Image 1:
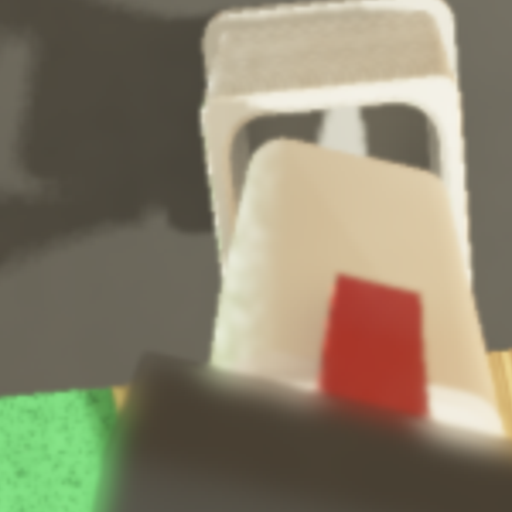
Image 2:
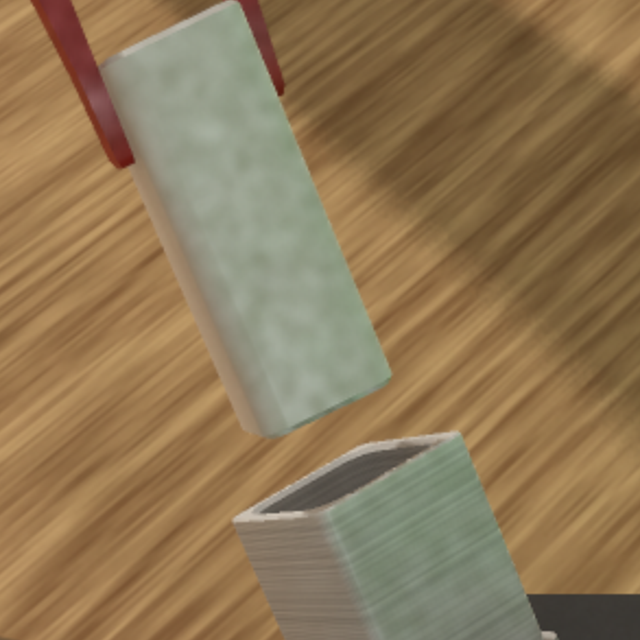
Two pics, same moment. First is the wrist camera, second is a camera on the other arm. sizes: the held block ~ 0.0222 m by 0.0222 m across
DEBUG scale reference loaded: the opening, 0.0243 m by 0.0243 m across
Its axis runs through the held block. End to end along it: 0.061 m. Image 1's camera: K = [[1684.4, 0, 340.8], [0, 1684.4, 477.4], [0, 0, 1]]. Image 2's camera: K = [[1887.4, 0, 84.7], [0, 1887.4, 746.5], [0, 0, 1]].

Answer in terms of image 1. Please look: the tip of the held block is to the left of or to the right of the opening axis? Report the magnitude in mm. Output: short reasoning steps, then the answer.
Leading end at (334, 248), opening at (340, 212)
Gap along the axis ≈ 11.7 mm
Pushed straight in, it lands at (333, 215)
Its miss has a component of 7.3 px to the left
Scale that way ≈ 8.57 px/mm
Offset = 7.3 / 8.57 = 0.9 mm
So: 0.9 mm left

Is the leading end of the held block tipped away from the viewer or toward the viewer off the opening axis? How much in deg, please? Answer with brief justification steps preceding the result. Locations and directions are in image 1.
Leading end at (334, 248)
10 mm back along its center line: (334, 280)
If it were straight, that would be at (334, 280)
The difference has a component of 0.0 px toward the viewer
At about 8.98 px/mm, that's 0.0 / 8.98 = 0.0 mm
Its rear end leans asin(0.0 / 10) = 0° that way
So: 0°

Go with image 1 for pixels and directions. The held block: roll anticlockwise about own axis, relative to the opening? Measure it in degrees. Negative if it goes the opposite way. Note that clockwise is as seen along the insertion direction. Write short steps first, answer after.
Across its leading end, its midline runs from (243, 227) to (423, 268)
Matched to the opening, that would run from (242, 257) to (426, 239)
So it's rolled about 19° clockwise
So: -19

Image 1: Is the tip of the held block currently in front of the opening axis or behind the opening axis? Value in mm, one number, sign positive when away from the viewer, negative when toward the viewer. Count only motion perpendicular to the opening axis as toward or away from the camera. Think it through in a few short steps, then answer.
Image 1: leading end at (334, 248), opening at (340, 212)
Image 2: leading end at (317, 407), opening at (342, 476)
Let g be the gap along the axis, d the offset away from image 1's camera, and s the offset to the right in image 1
s ≈ -0.9 mm
In image 1 it looks 3.9 mm out along the axis: 0.31 g + 0.95 d + 0.01 s = 3.9
In image 2 it looks 11.4 mm out along the axis: 0.98 g + 0.08 d + 0.17 s = 11.4
Solving: g = 11.8 mm, d = 0.3 mm
So: +0.3
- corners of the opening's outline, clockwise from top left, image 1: (223, 120), (437, 99), (451, 300), (249, 319)
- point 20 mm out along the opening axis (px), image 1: (342, 271)
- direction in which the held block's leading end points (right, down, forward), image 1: [-0.01, -0.45, 0.89]
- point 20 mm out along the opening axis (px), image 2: (293, 360)
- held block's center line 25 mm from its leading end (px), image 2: (254, 259)
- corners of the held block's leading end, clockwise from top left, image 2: (246, 431), (358, 377), (393, 382), (273, 440)
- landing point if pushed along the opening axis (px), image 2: (346, 475)
